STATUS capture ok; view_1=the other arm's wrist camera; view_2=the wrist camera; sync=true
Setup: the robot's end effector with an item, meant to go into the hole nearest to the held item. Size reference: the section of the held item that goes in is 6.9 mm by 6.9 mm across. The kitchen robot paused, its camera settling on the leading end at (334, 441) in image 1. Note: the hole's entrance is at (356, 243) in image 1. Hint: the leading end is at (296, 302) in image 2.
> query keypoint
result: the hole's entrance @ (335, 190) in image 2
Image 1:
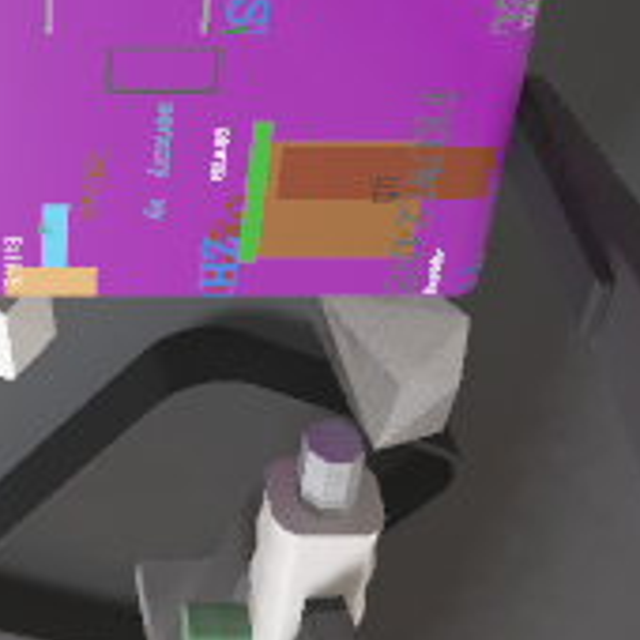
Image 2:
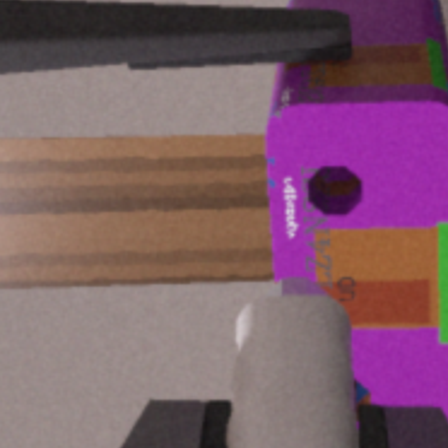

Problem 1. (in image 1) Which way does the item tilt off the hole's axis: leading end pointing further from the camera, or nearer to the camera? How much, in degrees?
2° nearer

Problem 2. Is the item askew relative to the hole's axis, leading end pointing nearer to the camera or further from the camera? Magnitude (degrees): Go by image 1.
2° nearer

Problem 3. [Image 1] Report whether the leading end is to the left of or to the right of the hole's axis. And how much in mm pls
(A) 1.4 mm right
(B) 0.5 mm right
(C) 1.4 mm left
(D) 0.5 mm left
A

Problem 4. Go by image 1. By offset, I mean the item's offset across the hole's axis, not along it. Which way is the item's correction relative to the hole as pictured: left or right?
Left

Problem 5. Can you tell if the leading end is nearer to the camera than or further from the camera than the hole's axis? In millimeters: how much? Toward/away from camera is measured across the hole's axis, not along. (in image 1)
3.6 mm nearer
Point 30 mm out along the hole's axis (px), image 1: (324, 428)
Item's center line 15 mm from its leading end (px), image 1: (319, 520)
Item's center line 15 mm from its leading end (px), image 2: (295, 381)
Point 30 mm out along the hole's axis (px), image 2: (330, 313)
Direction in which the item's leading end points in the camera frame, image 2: [0.03, -0.32, 0.95]
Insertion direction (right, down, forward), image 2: [0.07, -0.32, 0.94]
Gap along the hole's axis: 28.0 mm
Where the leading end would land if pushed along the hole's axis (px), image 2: (305, 190)
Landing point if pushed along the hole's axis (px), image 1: (365, 266)
